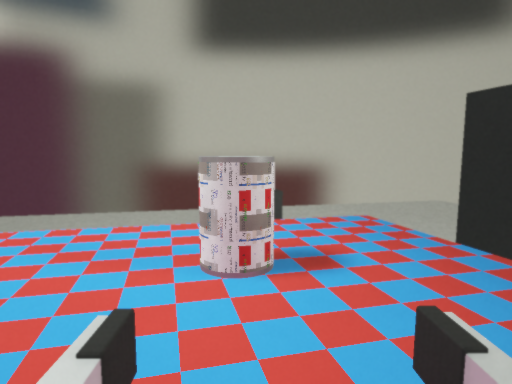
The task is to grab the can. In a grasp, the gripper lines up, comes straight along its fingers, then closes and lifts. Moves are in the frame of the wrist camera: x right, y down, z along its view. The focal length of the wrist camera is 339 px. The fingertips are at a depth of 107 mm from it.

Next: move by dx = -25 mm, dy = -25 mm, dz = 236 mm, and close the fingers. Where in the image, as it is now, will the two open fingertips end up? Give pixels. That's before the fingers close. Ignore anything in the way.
(194, 213) and (281, 212)

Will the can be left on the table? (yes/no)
no
